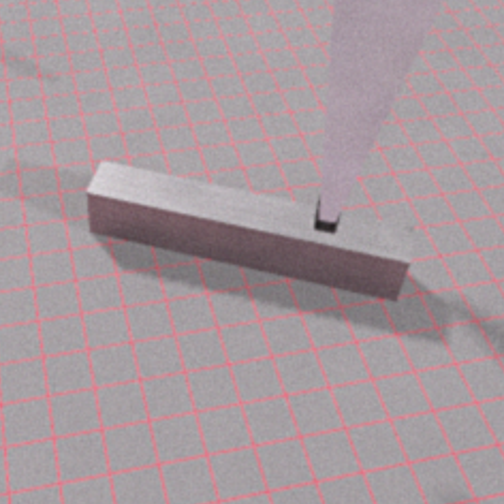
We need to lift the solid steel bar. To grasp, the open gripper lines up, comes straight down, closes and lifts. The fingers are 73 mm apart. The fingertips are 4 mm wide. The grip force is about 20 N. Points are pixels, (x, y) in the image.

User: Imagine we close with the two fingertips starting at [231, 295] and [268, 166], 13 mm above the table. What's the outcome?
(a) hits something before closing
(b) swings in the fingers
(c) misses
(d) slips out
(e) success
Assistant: e
